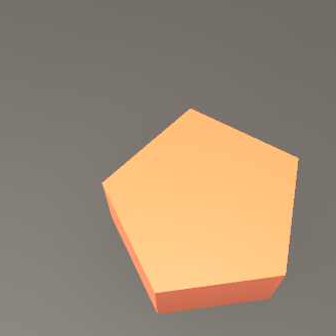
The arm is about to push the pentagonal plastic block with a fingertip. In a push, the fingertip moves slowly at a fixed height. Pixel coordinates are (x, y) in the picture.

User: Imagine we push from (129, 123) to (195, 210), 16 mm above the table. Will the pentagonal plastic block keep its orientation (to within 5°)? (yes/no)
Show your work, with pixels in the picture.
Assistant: In the picture, it goes mostly down.
The center of mass is at (203, 217).
The push's line passes through the center of mass.
Pushing down, through the center of mass, slides it with almost no turn.
Answer: yes
